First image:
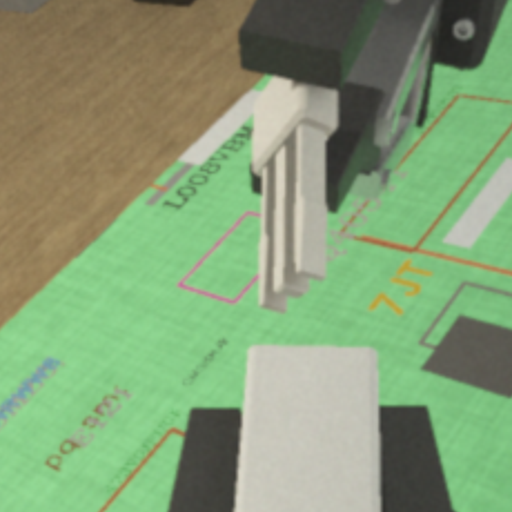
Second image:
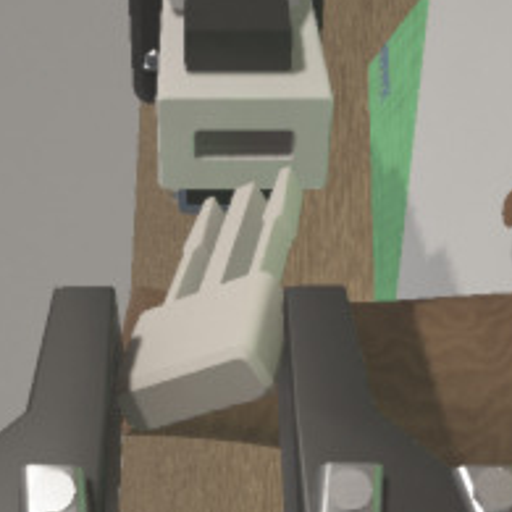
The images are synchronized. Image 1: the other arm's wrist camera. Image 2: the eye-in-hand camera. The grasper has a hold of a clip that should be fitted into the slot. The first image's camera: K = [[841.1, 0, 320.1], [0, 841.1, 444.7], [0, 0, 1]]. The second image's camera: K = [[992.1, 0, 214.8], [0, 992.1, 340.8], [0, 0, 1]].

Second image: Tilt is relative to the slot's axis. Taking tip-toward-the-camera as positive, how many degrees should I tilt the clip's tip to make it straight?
2.5 degrees

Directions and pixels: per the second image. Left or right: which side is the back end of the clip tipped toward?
Left

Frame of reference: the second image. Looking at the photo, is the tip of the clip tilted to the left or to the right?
To the right.

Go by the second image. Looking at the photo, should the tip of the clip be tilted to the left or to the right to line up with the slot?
To the left.

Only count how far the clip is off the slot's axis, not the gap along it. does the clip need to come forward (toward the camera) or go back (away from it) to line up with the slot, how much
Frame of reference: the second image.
back, 4 mm

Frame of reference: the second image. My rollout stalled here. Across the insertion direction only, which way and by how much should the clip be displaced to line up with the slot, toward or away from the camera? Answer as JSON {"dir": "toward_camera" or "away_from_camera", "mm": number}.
{"dir": "away_from_camera", "mm": 4}

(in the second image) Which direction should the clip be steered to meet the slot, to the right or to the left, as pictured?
It should be steered to the left.

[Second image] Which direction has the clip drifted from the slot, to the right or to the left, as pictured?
It has drifted to the right.

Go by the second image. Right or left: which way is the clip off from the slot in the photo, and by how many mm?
Right, 1 mm

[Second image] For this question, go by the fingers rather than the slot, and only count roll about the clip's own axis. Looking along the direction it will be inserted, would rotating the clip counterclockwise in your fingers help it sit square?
No

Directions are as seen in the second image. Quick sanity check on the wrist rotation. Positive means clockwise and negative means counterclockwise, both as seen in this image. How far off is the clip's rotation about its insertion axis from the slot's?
-30.6°

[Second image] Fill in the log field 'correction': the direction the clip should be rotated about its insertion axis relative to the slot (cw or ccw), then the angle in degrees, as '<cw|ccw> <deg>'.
cw 30.6
